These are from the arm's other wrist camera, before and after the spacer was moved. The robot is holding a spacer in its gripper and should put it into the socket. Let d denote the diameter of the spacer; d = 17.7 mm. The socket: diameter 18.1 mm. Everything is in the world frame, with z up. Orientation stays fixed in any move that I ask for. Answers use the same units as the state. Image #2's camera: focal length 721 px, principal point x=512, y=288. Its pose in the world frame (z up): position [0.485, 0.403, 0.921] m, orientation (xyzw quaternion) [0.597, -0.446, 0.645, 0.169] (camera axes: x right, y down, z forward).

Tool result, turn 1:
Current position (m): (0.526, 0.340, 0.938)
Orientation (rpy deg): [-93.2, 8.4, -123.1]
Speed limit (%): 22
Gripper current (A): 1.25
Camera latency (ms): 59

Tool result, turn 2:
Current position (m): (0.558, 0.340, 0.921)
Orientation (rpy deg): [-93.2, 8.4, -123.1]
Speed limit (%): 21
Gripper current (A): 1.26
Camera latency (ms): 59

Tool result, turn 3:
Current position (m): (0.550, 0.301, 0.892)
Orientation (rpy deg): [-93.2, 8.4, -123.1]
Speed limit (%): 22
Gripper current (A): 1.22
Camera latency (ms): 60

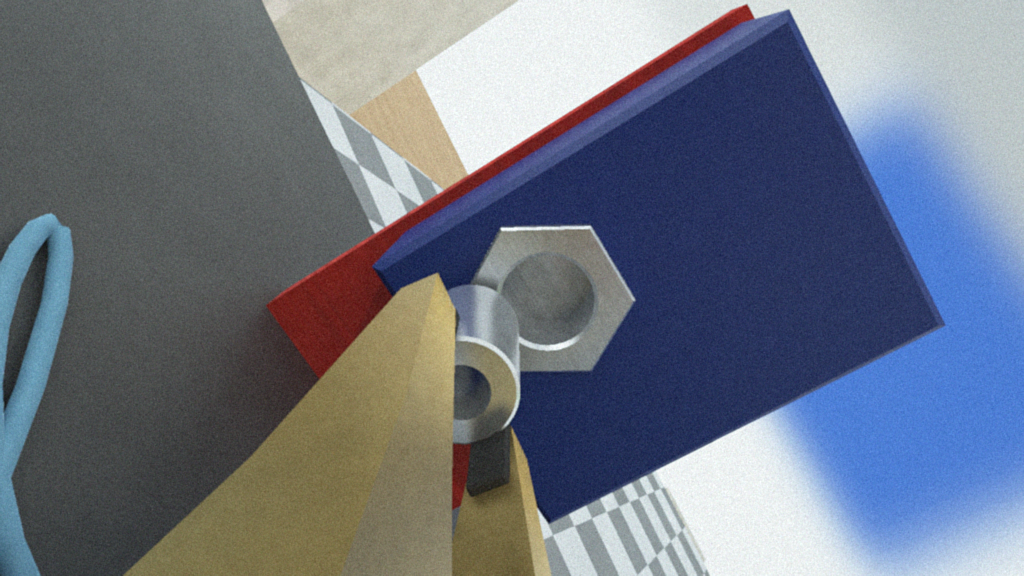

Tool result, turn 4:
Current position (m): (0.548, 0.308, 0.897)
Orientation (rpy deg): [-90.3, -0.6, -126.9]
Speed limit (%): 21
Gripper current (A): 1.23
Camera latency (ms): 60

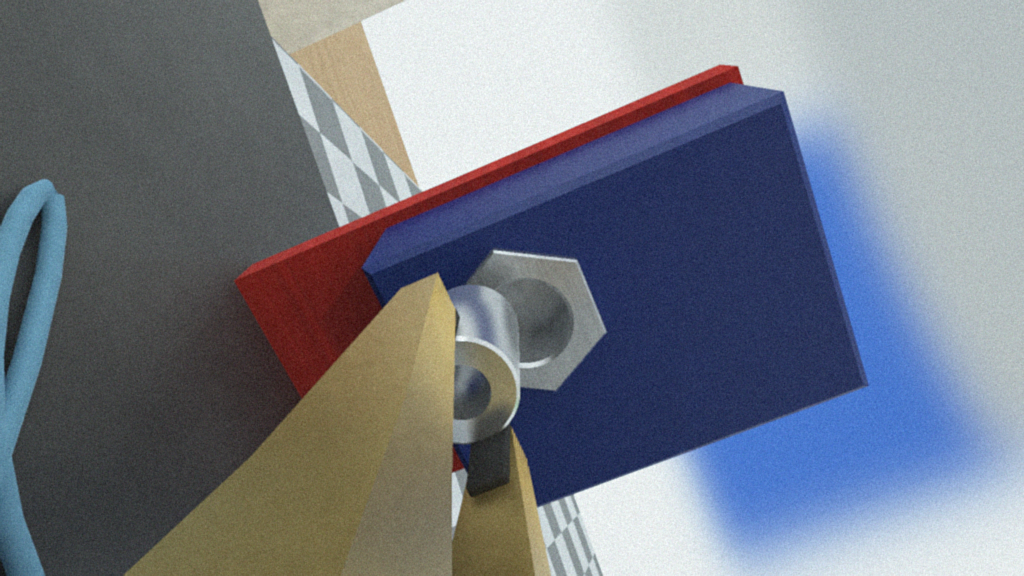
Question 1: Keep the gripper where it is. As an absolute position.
(0.548, 0.308, 0.897)

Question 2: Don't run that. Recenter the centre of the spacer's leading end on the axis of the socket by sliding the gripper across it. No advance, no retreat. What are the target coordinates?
(0.544, 0.303, 0.906)
